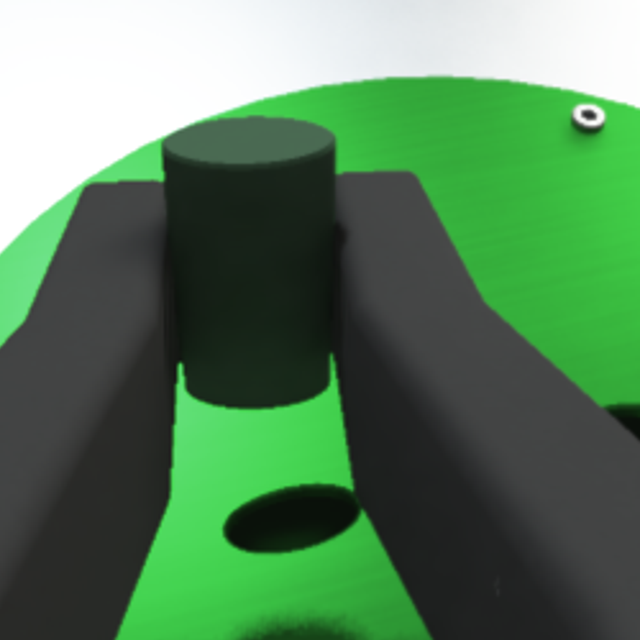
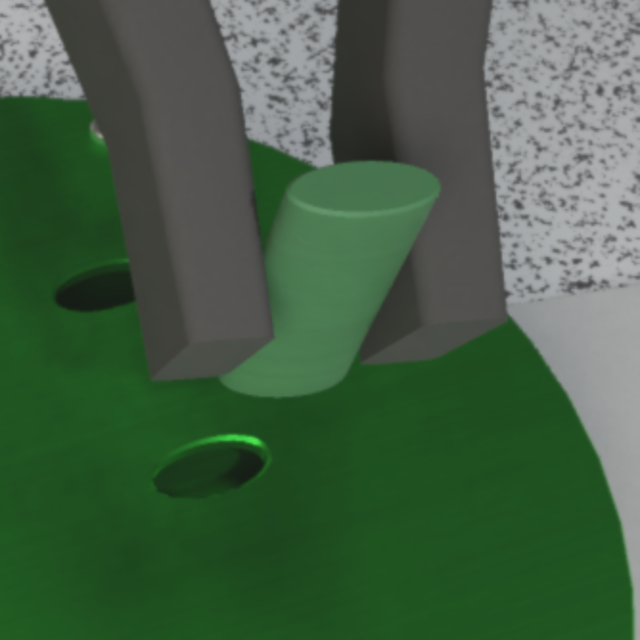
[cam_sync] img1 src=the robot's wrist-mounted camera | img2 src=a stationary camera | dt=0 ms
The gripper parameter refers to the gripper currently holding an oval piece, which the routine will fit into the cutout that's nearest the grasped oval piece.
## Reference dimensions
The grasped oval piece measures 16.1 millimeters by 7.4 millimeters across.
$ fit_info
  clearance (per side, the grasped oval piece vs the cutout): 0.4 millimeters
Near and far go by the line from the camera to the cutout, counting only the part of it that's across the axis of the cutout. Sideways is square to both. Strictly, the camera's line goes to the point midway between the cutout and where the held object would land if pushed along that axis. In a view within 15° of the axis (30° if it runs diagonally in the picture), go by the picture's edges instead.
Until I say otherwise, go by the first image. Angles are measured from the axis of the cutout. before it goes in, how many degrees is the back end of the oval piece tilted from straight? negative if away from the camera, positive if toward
-4°

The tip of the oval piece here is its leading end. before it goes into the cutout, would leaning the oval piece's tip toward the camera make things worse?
yes

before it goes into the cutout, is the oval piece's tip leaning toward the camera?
yes

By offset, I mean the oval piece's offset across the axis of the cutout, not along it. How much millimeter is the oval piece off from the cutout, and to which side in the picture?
4.2 mm to the left

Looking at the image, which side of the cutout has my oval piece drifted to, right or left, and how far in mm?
Left, 4.2 mm

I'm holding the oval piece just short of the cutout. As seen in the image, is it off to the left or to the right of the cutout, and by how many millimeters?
To the left, 4.2 mm

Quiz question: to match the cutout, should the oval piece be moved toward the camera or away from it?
Toward it

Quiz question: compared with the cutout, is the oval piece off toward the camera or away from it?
Away from it

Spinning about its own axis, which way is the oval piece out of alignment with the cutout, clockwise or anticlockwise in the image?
It's out clockwise.

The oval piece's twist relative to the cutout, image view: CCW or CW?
CW
